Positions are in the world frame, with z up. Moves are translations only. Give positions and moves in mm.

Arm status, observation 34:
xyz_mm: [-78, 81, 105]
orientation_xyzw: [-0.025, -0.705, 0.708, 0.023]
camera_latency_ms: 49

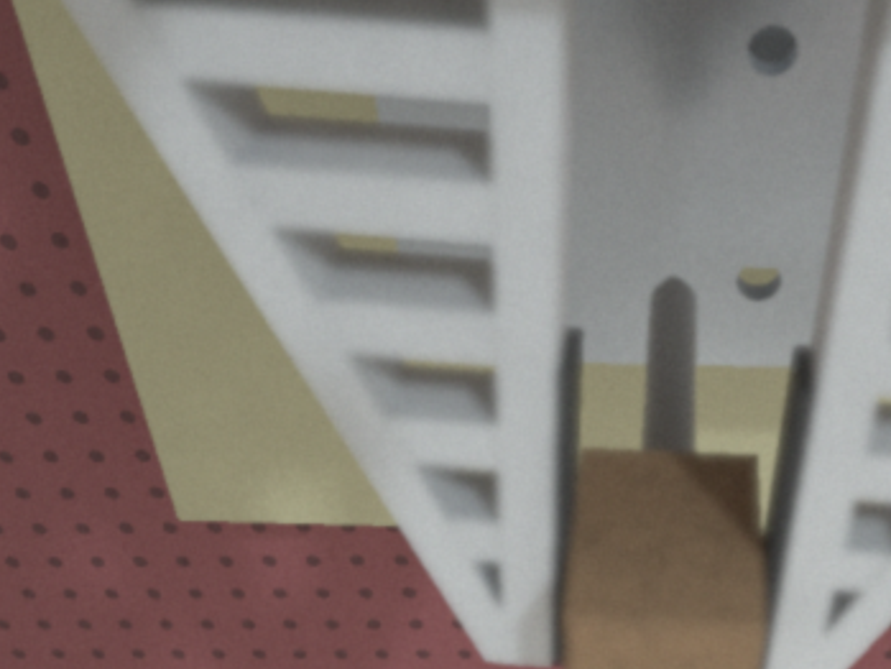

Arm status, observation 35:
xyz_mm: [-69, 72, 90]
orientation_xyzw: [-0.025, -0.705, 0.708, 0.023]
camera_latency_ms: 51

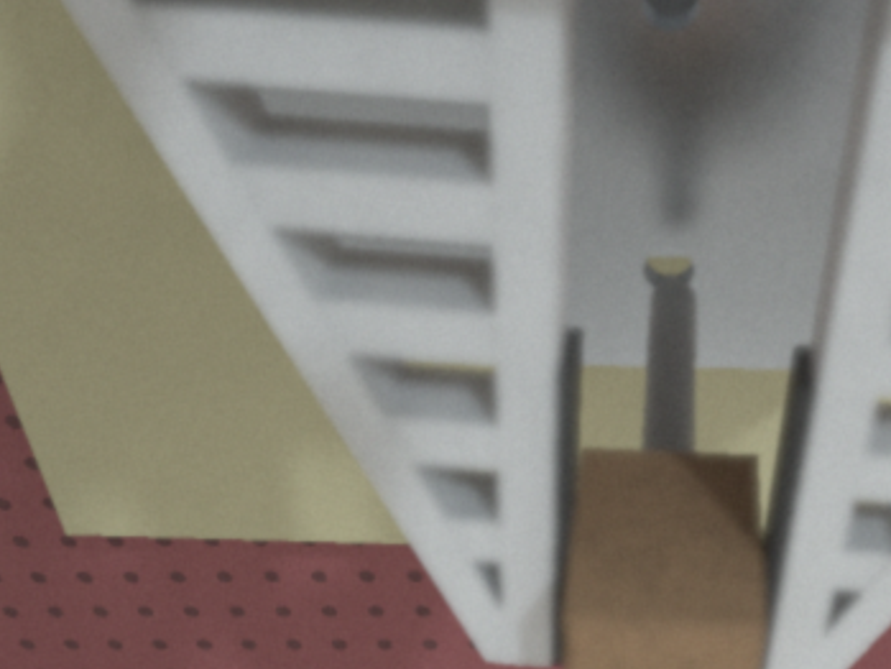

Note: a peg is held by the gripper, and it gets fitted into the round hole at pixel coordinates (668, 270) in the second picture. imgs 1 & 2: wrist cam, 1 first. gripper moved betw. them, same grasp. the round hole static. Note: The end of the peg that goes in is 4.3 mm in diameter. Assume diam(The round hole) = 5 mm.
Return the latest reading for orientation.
[-0.025, -0.705, 0.708, 0.023]
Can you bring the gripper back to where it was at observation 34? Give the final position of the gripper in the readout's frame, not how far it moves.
[-78, 81, 105]
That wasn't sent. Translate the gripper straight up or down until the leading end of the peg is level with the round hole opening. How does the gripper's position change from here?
[0, 0, -6]
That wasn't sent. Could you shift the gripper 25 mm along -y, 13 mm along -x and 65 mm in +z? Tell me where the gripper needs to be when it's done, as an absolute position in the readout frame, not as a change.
[-82, 47, 155]
